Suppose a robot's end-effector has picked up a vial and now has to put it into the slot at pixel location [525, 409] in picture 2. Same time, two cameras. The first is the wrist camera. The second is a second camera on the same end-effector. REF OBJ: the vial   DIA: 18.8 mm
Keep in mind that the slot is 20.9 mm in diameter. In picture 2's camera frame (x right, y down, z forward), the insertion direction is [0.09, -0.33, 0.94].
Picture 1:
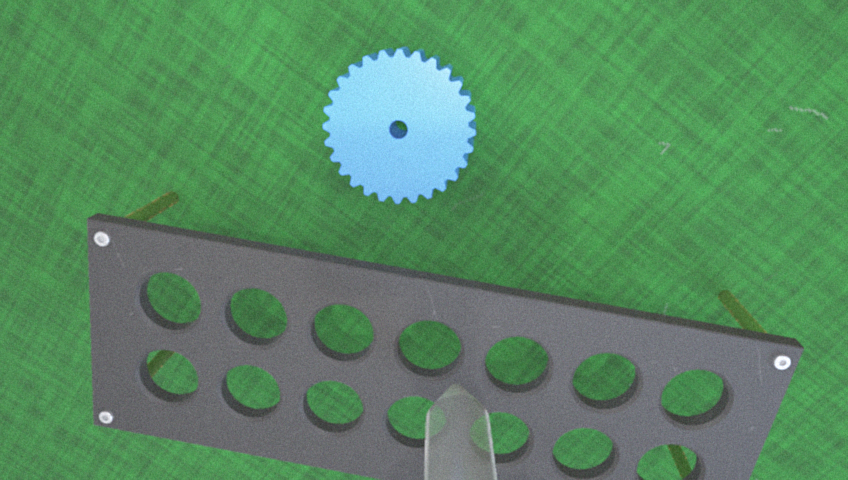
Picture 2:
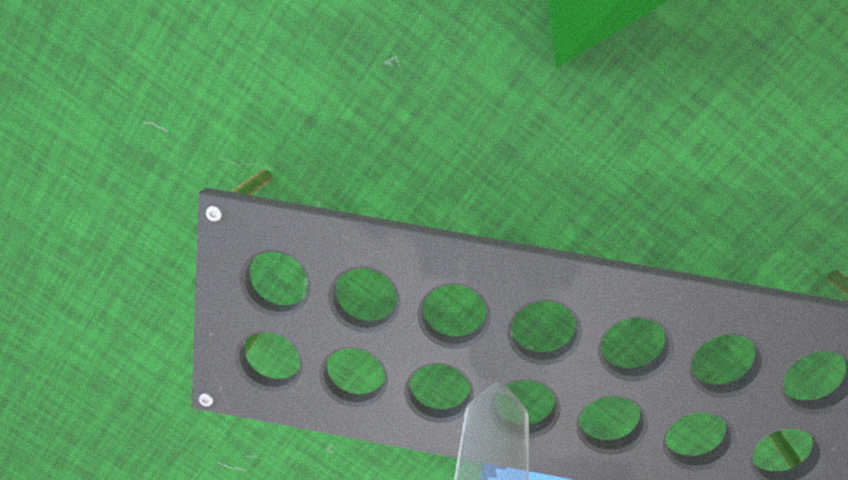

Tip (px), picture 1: (455, 390)
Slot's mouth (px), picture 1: (428, 351)
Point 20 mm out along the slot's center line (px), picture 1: (423, 385)
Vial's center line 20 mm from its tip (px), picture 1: (457, 428)
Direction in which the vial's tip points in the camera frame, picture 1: [0.02, -0.33, 0.94]
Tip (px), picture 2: (498, 388)
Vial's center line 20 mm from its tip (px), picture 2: (495, 426)
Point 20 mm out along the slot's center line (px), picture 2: (529, 448)
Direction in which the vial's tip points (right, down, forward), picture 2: [0.15, -0.33, 0.93]
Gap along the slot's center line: 5.0 mm
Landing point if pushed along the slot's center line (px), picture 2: (498, 379)
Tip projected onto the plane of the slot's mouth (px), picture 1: (456, 381)
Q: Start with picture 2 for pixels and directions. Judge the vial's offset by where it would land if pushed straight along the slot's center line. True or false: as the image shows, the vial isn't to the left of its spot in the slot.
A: False
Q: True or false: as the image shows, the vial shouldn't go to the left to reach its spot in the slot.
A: True
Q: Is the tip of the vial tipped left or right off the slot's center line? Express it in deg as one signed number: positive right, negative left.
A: 4
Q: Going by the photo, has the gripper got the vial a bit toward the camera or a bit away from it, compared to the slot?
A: A bit toward the camera, 11.8 mm.
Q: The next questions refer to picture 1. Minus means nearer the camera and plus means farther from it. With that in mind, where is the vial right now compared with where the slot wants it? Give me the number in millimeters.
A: +10.0 mm
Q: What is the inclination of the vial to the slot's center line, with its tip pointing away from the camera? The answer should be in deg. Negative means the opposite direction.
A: 0
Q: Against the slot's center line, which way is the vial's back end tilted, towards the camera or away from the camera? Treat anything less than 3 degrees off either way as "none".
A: none
